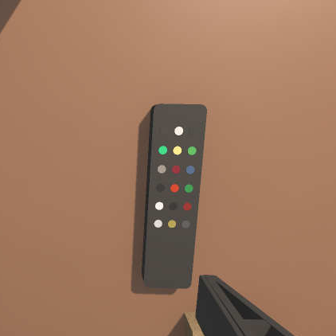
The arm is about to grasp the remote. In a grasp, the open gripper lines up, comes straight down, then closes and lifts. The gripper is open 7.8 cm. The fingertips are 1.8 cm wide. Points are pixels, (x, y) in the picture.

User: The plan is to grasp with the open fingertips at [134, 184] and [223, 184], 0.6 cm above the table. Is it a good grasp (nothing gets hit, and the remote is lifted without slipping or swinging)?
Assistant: Yes
